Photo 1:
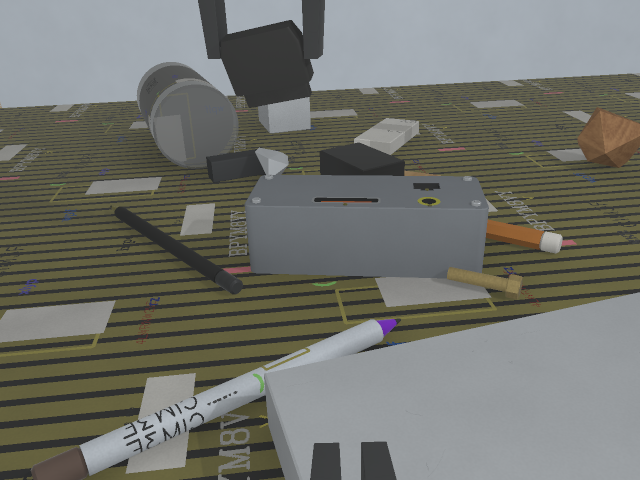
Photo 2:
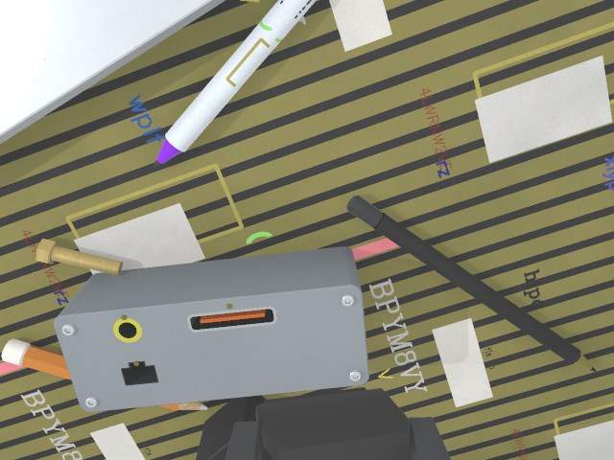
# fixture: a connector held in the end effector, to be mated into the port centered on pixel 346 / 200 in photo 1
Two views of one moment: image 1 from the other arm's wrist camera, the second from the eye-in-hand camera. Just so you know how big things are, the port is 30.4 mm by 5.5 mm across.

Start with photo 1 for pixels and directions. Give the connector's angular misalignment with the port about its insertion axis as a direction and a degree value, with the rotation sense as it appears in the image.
clockwise 5 deg

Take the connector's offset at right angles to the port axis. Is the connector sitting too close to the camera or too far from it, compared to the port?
Too far

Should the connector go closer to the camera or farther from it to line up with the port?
Closer

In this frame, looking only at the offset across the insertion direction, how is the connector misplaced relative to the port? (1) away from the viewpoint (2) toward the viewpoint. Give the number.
1

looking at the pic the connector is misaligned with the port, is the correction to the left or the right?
to the right

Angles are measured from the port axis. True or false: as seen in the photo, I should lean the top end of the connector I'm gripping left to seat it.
False

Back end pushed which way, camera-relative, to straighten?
Away from the camera.

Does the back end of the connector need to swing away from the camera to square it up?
Yes

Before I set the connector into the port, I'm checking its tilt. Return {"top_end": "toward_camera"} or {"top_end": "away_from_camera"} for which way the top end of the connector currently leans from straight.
{"top_end": "toward_camera"}
